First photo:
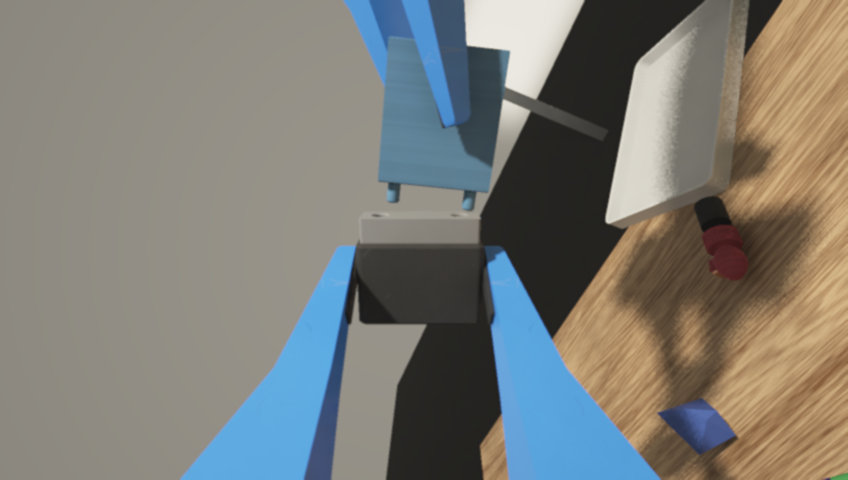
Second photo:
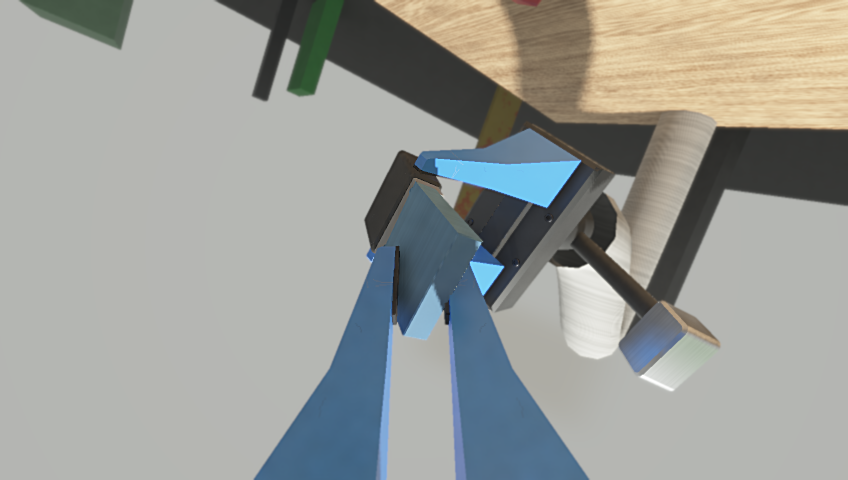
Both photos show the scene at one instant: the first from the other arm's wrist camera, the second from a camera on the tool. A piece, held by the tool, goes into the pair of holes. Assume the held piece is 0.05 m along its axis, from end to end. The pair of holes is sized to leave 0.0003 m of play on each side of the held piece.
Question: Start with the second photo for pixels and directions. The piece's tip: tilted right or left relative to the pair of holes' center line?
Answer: left

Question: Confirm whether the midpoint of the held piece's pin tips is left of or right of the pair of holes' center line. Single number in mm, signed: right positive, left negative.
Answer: -2.1

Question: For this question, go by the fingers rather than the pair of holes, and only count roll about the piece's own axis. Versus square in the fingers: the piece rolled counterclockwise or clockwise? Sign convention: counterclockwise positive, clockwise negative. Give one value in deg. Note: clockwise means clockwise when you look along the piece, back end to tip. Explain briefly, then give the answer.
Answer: Across its tip, its midline runs from (385, 251) to (416, 186)
Square in the fingers, that would run from (401, 252) to (399, 184)
So it's rolled about 27° clockwise
So: -27

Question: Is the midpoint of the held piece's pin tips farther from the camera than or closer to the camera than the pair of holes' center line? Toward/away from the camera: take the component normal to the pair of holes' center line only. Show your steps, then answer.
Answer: The second photo: tip at (400, 220), pair of holes at (409, 230)
The first photo: tip at (430, 206), pair of holes at (419, 214)
Let g be the gap along the axis, d the offset away from the second photo's camera, and s the offset to the right in the second photo
s ≈ -2.1 mm
In the second photo it looks -5.2 mm out along the axis: 0.56 g + 0.83 d + 0.01 s = -5.2
In the first photo it looks 3.0 mm out along the axis: 0.98 g - 0.15 d - 0.14 s = 3.0
Solving: g = 1.6 mm, d = -7.3 mm
So: closer

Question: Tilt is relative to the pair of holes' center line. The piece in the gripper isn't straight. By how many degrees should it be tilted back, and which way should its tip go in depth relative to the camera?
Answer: 4°, tip toward the camera
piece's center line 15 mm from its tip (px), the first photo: (435, 161)
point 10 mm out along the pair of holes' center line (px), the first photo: (419, 184)
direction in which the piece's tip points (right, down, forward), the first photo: [-0.10, 0.95, 0.29]
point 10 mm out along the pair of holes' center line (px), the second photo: (415, 243)
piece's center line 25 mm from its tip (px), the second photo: (417, 249)
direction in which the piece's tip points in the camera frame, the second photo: [-0.27, -0.47, 0.84]
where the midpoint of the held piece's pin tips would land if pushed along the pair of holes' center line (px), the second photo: (399, 218)
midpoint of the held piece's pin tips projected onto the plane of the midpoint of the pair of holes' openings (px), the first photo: (430, 210)
